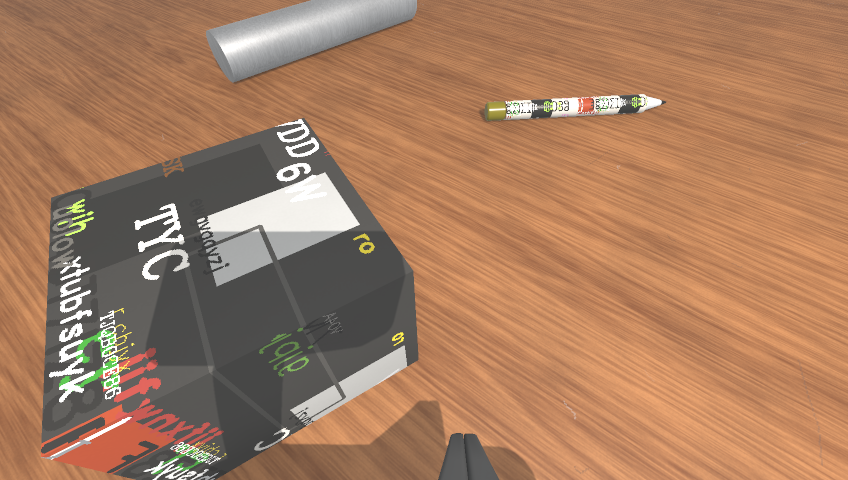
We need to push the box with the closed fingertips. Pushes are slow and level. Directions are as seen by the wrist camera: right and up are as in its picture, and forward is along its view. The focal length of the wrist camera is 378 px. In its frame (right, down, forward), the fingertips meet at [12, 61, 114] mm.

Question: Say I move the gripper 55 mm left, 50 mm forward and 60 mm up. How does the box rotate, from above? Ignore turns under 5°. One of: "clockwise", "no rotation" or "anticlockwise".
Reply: anticlockwise

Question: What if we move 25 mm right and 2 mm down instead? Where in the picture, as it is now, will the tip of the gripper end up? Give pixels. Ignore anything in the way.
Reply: [547, 446]

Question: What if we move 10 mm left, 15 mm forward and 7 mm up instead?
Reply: [429, 395]

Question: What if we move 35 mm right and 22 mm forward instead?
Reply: [552, 407]

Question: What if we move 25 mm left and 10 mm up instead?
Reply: [381, 408]

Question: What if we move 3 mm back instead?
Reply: [464, 445]
